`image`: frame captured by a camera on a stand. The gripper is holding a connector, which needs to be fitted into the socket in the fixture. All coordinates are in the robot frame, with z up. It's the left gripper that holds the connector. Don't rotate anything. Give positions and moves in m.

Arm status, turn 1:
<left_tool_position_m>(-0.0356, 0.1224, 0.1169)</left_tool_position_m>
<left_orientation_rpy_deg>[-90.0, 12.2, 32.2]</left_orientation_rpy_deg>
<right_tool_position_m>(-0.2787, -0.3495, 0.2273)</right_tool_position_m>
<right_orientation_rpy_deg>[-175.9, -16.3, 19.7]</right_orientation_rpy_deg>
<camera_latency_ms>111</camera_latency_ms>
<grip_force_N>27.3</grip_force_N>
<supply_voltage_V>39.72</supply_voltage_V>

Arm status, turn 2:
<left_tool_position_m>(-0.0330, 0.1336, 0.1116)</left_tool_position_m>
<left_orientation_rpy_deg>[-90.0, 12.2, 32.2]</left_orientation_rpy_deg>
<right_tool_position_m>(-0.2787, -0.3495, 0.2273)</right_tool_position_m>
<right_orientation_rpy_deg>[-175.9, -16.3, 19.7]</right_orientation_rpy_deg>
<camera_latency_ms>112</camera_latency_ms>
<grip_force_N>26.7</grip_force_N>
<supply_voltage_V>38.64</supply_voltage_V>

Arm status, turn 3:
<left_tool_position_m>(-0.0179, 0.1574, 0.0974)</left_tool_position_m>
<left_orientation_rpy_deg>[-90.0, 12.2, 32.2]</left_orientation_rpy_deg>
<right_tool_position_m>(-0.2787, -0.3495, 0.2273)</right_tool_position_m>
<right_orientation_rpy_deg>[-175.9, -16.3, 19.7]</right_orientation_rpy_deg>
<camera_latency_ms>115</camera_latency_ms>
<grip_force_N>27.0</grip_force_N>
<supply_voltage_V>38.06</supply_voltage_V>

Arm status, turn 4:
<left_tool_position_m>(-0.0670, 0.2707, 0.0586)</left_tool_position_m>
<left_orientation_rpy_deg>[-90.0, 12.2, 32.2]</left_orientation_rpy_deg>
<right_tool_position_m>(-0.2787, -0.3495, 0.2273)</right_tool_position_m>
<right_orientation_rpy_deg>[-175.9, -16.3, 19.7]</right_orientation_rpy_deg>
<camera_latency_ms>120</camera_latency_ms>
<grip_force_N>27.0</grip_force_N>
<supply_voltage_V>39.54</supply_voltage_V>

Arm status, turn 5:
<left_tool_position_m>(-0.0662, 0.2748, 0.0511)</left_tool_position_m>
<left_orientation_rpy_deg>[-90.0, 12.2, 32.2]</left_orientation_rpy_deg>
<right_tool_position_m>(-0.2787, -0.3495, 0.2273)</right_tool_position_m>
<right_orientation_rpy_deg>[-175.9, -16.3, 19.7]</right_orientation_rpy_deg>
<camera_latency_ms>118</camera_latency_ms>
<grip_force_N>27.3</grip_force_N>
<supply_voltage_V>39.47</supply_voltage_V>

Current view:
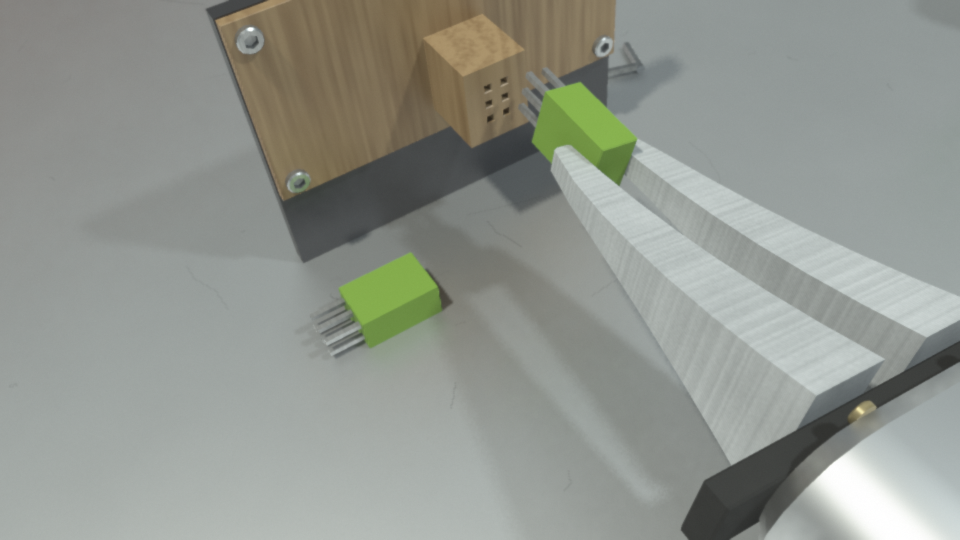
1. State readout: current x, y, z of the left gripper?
(-0.0662, 0.2748, 0.0511)
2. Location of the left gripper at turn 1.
(-0.0356, 0.1224, 0.1169)
